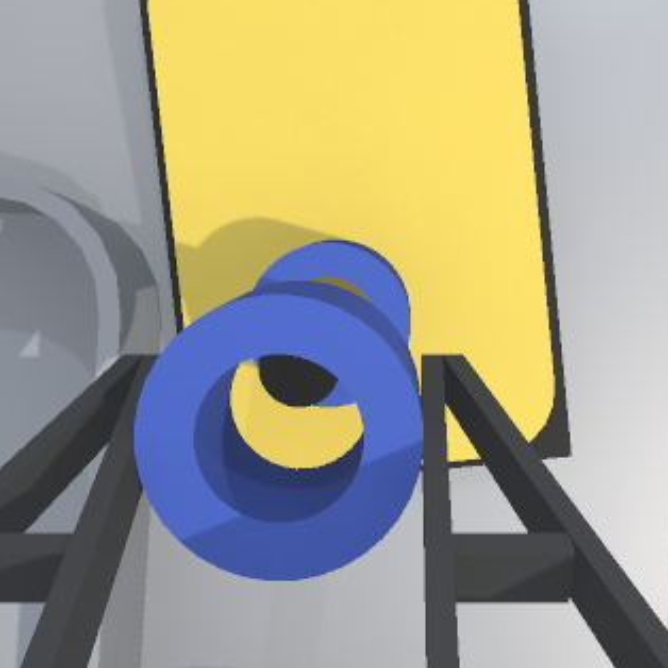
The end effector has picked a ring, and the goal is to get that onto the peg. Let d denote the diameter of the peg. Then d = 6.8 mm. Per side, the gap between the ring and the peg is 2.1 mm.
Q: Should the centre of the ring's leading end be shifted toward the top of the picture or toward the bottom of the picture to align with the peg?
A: up
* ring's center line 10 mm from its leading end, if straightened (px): (285, 426)
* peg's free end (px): (296, 369)
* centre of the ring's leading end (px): (300, 399)
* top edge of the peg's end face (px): (296, 347)
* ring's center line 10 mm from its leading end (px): (285, 426)
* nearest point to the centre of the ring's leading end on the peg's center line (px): (293, 375)
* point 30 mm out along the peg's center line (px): (231, 462)
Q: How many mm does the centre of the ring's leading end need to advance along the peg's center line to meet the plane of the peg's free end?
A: Can't tell exactly from nearly end-on: about 0 to 11 mm. A side view would settle it.
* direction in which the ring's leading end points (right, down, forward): [0.00, -0.05, 1.00]
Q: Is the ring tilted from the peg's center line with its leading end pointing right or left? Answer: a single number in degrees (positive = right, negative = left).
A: 0
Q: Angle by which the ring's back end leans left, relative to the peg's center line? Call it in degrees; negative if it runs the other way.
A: 0
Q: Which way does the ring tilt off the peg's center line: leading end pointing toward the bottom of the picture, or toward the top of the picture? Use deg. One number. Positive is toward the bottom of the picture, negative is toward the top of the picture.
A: 0
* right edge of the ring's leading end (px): (420, 399)
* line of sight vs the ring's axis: 12 degrees
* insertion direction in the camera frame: [0.00, -0.05, 1.00]
